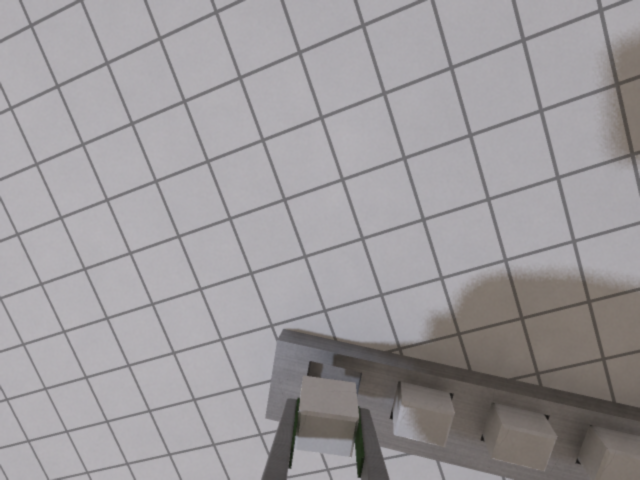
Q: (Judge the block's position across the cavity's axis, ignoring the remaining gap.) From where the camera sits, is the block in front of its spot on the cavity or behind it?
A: in front
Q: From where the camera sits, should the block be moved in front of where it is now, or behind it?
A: behind
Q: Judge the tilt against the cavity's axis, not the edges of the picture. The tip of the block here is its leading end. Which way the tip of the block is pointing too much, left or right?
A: It points too much to the left.
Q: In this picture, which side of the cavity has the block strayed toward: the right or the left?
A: It has strayed toward the left.
